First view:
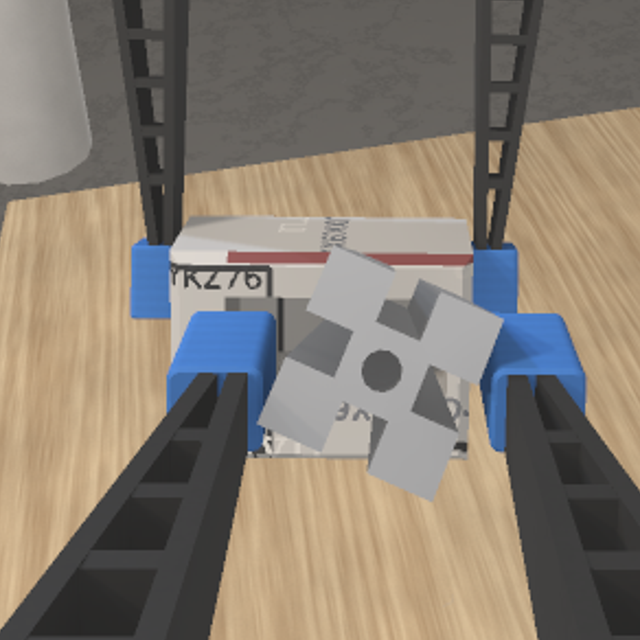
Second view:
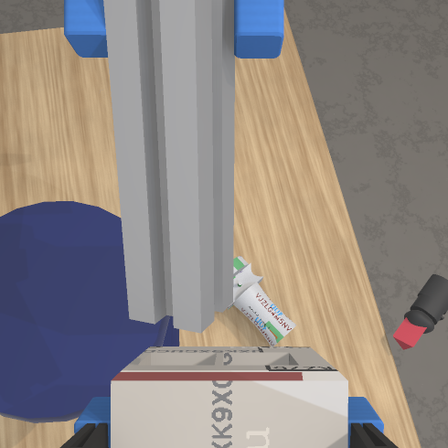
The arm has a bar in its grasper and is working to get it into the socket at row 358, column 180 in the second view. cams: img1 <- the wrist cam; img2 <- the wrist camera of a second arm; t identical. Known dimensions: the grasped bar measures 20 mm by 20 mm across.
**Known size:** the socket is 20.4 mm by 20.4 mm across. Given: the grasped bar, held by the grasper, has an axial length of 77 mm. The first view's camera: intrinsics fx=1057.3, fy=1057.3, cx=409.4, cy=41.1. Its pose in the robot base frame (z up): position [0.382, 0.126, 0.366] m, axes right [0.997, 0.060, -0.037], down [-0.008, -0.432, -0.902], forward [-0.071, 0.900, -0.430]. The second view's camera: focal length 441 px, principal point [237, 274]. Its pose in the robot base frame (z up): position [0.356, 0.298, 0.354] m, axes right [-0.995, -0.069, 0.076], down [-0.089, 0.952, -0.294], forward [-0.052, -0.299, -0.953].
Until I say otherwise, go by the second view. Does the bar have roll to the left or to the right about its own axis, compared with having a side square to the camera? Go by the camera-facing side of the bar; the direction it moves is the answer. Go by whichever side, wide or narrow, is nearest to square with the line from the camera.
Left
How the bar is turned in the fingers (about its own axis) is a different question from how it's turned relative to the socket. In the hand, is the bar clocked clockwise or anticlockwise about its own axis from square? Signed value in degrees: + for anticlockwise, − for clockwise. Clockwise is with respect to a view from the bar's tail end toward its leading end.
-22
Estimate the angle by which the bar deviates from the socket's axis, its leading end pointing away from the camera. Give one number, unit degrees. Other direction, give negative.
20
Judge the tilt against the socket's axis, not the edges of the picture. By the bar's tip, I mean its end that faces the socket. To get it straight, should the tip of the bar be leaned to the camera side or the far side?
Lean it 20° to the camera side.
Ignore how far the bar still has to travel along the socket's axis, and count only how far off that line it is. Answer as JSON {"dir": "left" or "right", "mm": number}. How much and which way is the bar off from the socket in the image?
{"dir": "right", "mm": 1}
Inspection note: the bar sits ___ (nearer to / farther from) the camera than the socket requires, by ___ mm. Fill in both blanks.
Nearer to, 11 mm
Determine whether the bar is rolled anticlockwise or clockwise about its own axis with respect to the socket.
Clockwise
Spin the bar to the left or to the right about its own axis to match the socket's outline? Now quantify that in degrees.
Right, 22 degrees
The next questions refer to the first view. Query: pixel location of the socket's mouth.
[394, 348]
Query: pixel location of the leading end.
[384, 325]
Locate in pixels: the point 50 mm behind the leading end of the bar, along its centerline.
[383, 349]
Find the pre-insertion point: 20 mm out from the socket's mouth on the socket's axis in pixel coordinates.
[395, 399]
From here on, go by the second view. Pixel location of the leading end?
[183, 310]
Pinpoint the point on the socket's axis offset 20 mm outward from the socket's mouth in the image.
[180, 288]
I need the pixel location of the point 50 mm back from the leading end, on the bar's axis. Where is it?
[176, 106]
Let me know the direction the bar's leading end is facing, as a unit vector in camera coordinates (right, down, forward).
[-0.01, 0.94, 0.34]
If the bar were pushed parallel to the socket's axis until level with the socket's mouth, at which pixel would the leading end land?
[183, 366]
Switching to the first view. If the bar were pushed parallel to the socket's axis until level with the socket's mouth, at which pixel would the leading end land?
[384, 293]
